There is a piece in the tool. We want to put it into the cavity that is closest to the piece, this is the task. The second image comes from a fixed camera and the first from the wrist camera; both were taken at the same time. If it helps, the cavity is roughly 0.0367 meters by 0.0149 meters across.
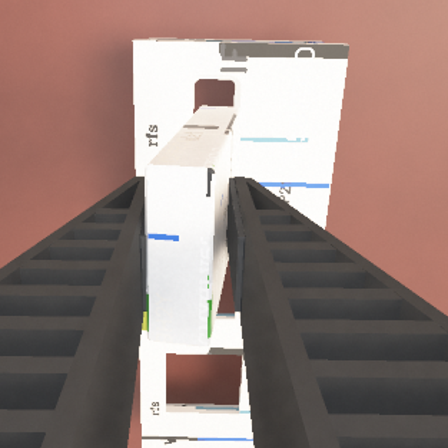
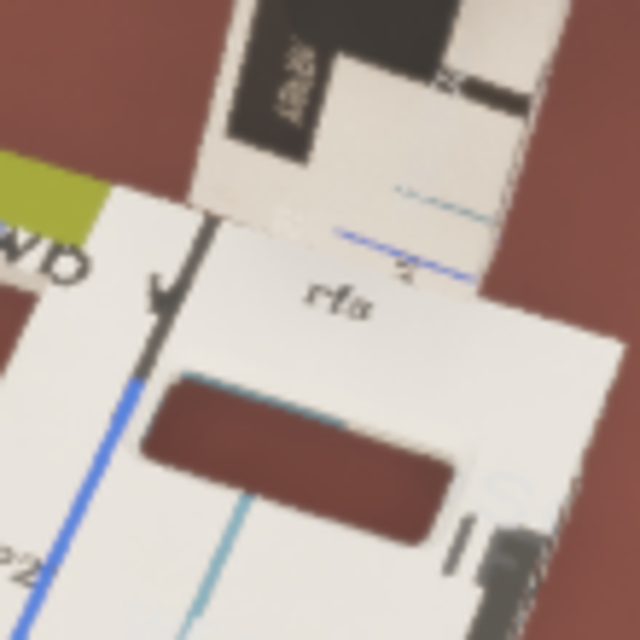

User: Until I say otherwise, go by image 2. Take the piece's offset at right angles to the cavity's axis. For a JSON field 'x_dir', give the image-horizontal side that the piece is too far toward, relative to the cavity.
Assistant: right
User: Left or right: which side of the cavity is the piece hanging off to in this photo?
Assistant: right
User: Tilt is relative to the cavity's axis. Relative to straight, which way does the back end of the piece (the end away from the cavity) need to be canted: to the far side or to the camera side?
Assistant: Camera side
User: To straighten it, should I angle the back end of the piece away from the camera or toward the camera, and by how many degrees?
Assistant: Toward the camera, 7 degrees
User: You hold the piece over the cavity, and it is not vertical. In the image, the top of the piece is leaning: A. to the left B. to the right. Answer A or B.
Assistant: B
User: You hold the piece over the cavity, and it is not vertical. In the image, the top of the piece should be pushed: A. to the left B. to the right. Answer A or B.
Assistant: A
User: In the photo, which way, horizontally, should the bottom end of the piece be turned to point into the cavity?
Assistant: Right
